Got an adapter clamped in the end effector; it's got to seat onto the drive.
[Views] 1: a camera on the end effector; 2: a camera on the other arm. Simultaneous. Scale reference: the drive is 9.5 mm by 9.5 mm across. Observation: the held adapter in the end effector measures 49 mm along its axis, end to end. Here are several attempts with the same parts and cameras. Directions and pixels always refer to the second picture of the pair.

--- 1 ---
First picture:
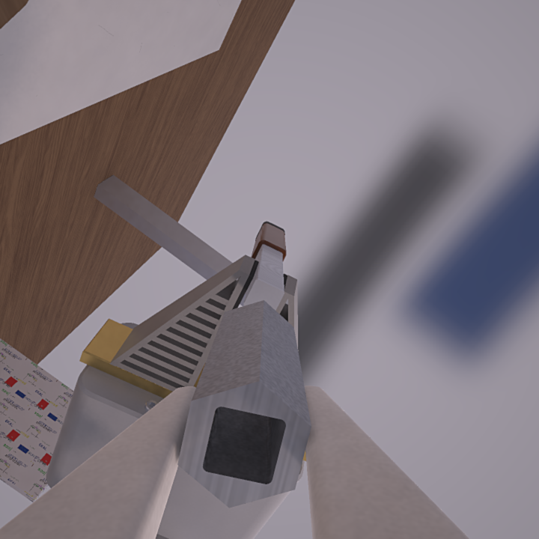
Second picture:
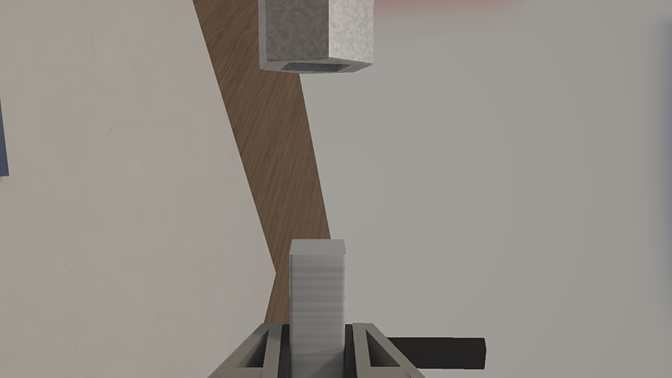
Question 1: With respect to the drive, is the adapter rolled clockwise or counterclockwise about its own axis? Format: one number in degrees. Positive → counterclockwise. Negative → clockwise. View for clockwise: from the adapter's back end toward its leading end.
13

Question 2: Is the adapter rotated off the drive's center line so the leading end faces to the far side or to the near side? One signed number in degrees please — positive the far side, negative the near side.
-4
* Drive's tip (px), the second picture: [318, 246]
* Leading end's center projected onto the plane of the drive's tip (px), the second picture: [313, 248]
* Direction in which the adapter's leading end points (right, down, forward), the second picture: [0.00, 0.99, 0.11]

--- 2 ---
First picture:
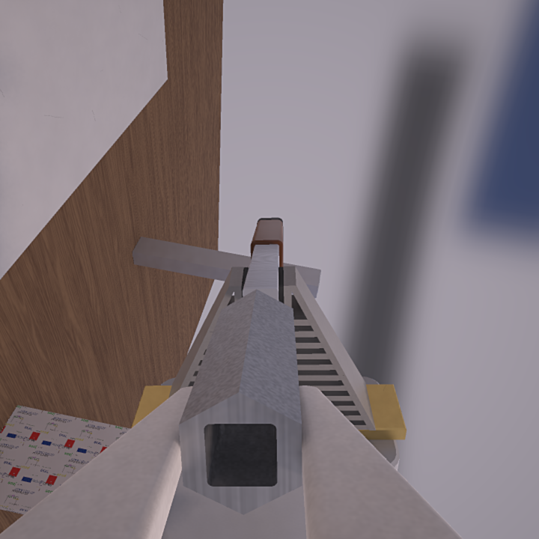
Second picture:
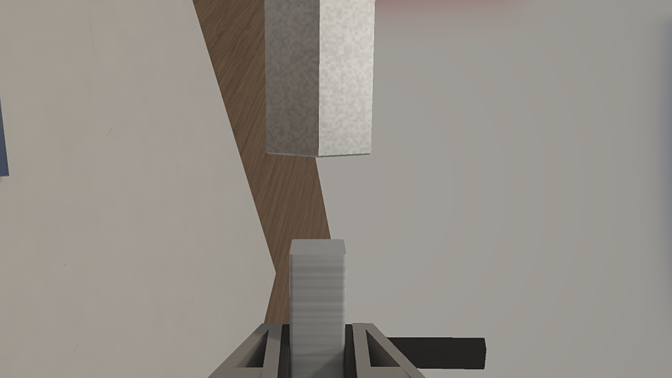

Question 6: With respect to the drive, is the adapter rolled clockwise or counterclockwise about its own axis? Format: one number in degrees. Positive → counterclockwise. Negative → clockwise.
0

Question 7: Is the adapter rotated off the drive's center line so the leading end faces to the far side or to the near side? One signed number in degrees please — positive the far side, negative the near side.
0
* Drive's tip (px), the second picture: [318, 246]
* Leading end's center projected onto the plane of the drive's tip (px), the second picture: [318, 246]
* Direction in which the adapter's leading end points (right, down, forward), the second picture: [-0.01, 0.98, 0.17]
